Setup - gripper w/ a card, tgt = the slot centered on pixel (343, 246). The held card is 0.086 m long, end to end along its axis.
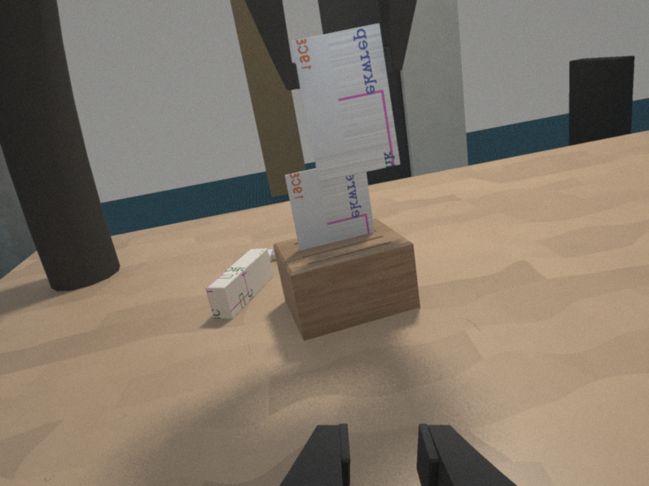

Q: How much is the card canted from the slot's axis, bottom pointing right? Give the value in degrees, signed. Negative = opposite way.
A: +2
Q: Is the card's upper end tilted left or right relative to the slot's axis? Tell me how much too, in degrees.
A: Left, 2°
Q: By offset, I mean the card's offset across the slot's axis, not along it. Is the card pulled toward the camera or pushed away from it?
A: pushed
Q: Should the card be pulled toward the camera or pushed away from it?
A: pulled
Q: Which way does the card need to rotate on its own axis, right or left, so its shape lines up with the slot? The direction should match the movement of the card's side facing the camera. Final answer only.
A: Right
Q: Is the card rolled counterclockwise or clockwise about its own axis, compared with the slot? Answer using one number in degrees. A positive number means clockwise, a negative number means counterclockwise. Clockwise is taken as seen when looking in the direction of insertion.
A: +9
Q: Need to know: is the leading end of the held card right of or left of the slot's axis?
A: Right
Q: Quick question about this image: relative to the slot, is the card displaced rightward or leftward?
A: It's displaced rightward.
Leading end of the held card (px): (359, 173)
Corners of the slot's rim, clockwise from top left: (302, 255), (381, 235), (383, 236), (303, 257)
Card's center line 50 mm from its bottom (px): (345, 94)
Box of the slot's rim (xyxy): [302, 235, 383, 257]
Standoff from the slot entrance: 0.0438 m
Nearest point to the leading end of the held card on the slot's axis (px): (332, 181)
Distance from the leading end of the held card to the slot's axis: 0.0215 m
